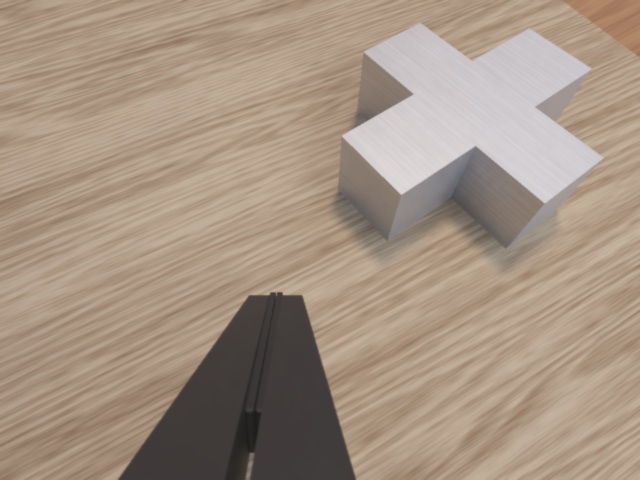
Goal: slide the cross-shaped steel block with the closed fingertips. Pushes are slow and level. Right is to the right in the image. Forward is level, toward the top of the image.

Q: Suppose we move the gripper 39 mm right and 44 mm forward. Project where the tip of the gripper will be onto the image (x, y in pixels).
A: (416, 167)

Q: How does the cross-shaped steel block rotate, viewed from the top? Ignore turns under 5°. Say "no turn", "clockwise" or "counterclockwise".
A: no turn

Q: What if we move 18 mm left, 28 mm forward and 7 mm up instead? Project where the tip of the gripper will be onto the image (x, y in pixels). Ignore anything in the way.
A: (213, 196)
